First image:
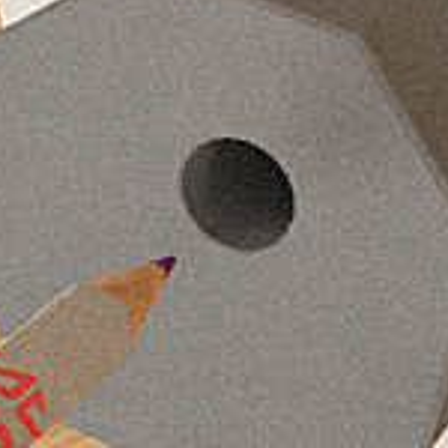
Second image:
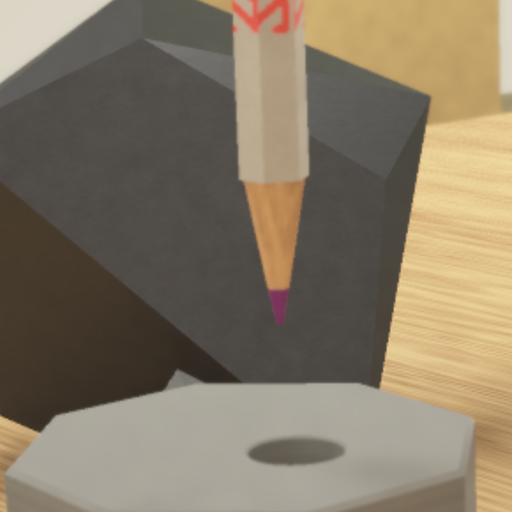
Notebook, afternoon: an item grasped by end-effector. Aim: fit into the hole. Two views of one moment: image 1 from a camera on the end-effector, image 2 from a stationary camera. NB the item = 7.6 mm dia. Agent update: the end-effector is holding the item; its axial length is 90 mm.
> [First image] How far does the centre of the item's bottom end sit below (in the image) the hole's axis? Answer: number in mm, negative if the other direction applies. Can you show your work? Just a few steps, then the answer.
Leading end at [172, 259], hole at [236, 195]
Gap along the axis ≈ 14.3 mm
Pushed straight in, it lands at [234, 207]
Its miss has a component of 12.7 px toward the bottom of the picture
Scale that way ≈ 10.24 px/mm
Offset = 12.7 / 10.24 = 1.2 mm
Answer: 1.2
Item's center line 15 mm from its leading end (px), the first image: [98, 321]
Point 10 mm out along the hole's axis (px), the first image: [193, 230]
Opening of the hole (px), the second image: [296, 450]
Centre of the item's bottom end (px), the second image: [279, 323]
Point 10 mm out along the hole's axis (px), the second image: [292, 361]
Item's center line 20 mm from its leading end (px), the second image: [273, 139]
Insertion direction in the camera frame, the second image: [0.03, 0.97, 0.23]
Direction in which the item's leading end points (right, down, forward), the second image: [0.03, 0.97, 0.24]
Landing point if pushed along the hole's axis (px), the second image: [284, 450]
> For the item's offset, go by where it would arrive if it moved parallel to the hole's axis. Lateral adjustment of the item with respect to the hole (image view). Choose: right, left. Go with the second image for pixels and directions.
Right
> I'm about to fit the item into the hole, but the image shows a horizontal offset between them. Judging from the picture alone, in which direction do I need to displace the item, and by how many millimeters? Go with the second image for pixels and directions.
Right, 1.2 mm.
